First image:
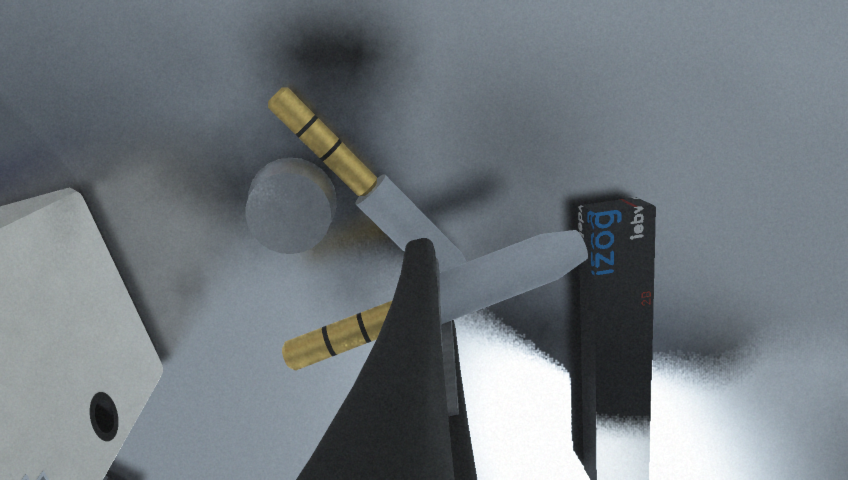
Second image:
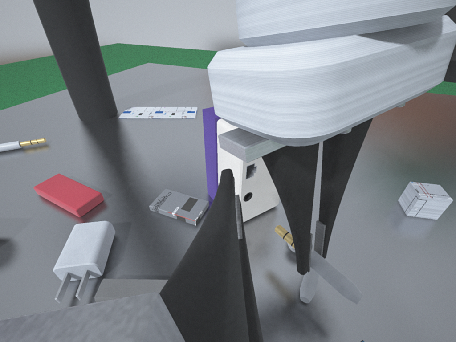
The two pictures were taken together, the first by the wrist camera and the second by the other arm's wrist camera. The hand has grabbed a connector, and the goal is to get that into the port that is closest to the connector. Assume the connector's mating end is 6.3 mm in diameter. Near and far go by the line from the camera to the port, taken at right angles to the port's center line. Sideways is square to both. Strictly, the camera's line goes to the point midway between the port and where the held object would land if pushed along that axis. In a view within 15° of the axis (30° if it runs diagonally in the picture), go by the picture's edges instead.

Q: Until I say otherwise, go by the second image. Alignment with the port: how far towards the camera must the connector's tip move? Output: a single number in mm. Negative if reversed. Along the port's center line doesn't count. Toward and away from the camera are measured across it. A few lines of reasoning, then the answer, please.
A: The second image: leading end at (276, 227), port at (248, 197)
The first image: leading end at (286, 357), port at (104, 416)
Let g be the gap along the axis, d the offset away from the second image's camera, and s the offset downward in the second image
s ≈ 1.1 mm
In the second image it looks 31.4 mm out along the axis: 0.83 g + 0.56 d = 31.4
In the first image it looks -0.9 mm across the axis (down is positive): -0.87 d + 0.49 s = -0.9
Solving: g = 36.7 mm, d = 1.7 mm
=> +1.7

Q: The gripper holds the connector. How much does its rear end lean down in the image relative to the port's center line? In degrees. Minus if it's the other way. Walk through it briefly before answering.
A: Leading end at (276, 227)
50 mm back along its center line: (336, 279)
If it were straight, that would be at (332, 283)
The difference has a component of 5.8 px up in the image
At about 1.64 px/mm, that's 5.8 / 1.64 = 3.5 mm
Its rear end leans asin(3.5 / 50) = 4° that way, so its leading end points down in the image
=> -4

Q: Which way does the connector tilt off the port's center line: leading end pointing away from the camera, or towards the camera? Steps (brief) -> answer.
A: If it were straight, the connector would be seen about 66° from end-on
It's seen about 69° from end-on
Its rear end leans 69 - 66 = 3° away from the camera, so its leading end points towards the camera
=> Towards
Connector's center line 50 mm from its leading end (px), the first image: (514, 270)
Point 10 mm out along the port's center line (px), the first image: (154, 401)
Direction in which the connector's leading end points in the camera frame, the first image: [-0.93, 0.36, -0.02]
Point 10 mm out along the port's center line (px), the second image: (255, 204)
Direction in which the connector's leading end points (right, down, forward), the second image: [-0.60, -0.49, 0.63]
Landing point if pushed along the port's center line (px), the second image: (247, 198)
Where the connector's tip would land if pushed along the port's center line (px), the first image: (108, 410)
